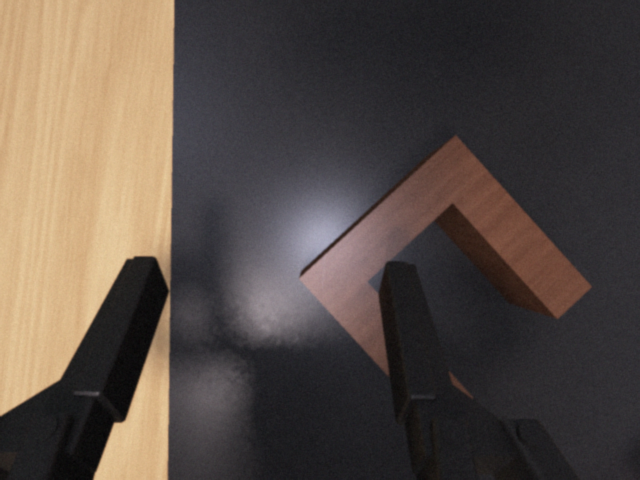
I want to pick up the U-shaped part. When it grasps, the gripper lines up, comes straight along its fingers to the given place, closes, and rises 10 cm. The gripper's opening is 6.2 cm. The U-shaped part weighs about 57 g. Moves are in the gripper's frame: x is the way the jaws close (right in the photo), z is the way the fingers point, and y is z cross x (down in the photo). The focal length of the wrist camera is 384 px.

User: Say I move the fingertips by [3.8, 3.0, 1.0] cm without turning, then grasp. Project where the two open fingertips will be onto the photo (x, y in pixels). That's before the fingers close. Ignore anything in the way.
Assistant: [300, 307] and [470, 310]

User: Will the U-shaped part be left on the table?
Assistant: No

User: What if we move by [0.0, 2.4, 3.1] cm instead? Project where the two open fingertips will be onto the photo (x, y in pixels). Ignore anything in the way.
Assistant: [202, 252] and [363, 255]
